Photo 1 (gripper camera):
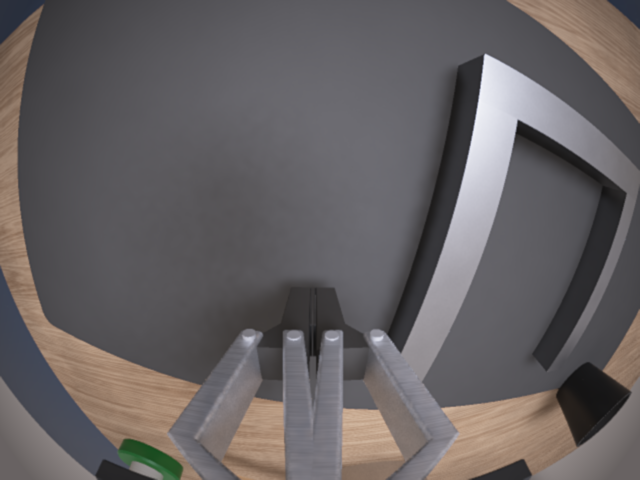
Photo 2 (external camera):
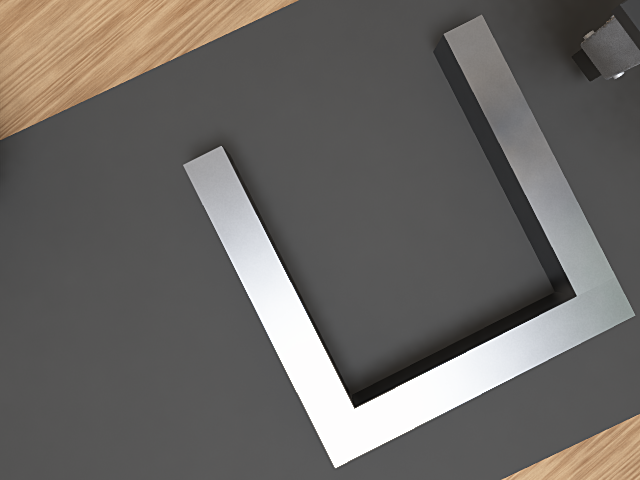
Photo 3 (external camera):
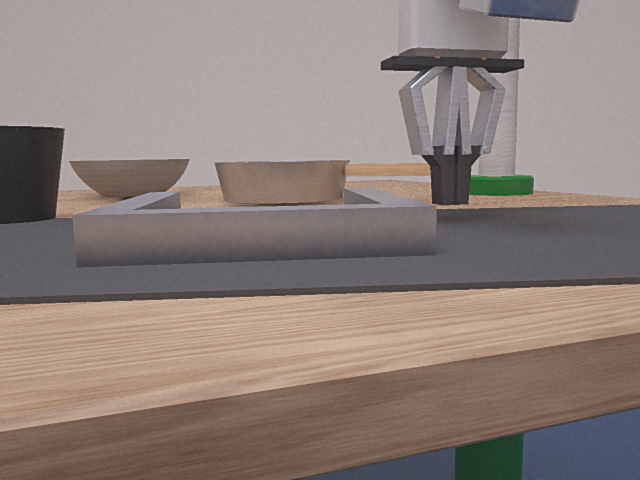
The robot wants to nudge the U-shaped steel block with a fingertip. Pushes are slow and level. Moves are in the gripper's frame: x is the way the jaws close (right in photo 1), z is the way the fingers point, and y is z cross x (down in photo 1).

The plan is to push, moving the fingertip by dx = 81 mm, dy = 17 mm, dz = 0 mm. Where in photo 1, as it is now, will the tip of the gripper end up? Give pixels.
[459, 322]

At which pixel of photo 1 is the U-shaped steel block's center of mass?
[555, 230]

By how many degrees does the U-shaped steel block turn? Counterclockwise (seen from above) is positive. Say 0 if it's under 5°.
14

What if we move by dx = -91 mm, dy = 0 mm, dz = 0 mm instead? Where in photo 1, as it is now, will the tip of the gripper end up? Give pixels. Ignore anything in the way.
[143, 293]
